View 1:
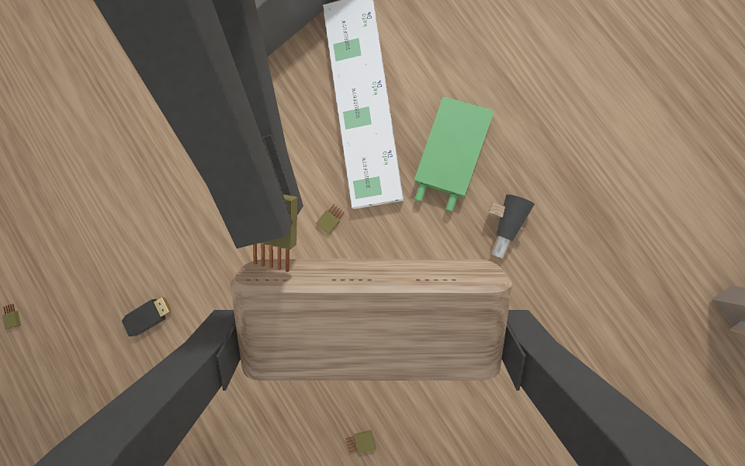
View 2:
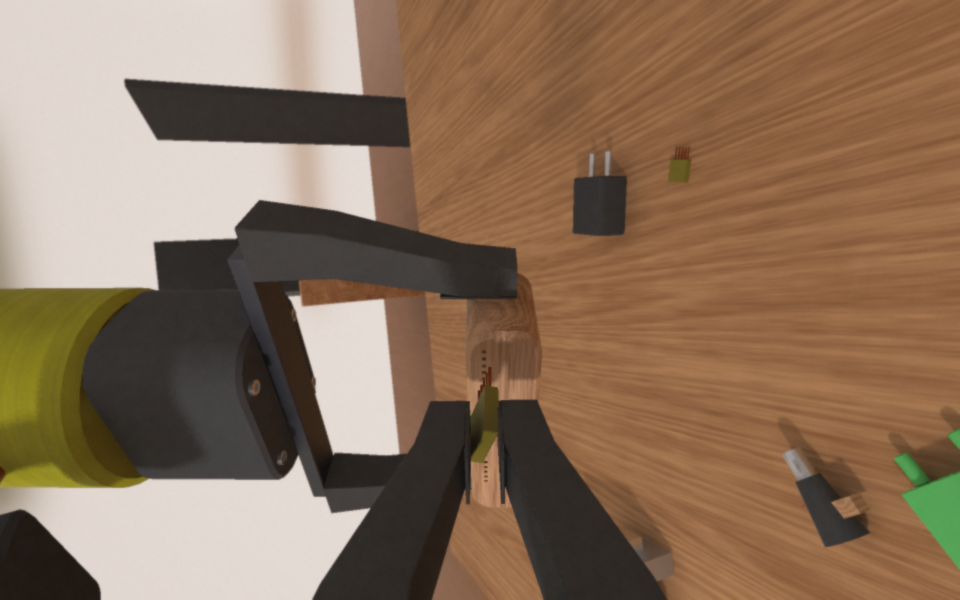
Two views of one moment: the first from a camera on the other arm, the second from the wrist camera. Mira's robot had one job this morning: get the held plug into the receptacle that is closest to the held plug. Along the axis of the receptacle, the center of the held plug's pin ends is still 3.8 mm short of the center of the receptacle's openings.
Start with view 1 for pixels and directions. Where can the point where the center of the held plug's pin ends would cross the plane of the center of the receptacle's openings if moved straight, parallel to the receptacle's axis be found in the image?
(272, 279)
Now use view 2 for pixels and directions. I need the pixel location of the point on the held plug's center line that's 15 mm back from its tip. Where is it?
(483, 425)
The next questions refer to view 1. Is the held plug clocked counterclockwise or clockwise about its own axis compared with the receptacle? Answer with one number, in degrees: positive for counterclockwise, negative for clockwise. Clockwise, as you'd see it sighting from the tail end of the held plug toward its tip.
-17
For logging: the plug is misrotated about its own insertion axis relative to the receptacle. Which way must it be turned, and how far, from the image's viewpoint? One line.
counterclockwise 17 degrees
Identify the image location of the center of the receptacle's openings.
(267, 279)
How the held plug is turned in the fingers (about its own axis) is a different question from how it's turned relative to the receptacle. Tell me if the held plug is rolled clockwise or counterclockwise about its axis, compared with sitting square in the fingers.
Clockwise
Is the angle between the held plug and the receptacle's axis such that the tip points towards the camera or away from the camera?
Away
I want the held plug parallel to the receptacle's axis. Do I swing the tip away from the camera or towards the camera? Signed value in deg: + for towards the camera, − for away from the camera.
3
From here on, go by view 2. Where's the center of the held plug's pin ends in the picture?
(484, 379)
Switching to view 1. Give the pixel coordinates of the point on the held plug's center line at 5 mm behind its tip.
(271, 251)
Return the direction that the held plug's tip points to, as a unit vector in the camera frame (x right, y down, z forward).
[-0.09, 0.93, 0.37]
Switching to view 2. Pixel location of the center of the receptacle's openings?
(484, 366)
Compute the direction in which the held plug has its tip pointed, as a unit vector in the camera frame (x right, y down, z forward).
[0.02, -0.65, 0.76]
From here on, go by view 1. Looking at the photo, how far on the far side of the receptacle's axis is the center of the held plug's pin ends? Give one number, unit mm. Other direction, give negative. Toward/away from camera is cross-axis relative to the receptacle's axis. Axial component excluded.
0
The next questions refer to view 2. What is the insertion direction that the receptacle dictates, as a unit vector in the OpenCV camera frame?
[-0.01, -0.59, 0.81]
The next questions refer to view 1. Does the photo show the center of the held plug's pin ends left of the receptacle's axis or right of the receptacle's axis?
Right
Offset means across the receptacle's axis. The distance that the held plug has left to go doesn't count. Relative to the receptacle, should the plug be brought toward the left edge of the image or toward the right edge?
It should be brought toward the left edge.
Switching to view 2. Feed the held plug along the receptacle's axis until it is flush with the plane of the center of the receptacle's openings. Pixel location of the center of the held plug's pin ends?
(483, 370)
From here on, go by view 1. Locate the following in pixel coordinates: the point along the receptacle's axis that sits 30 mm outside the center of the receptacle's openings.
(256, 175)
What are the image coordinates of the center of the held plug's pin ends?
(271, 267)
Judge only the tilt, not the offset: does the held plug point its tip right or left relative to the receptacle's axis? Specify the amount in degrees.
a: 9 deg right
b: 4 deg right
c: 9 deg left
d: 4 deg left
d
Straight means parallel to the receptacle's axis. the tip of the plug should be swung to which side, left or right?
right
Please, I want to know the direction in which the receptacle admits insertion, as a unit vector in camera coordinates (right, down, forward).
[0.00, 0.94, 0.34]
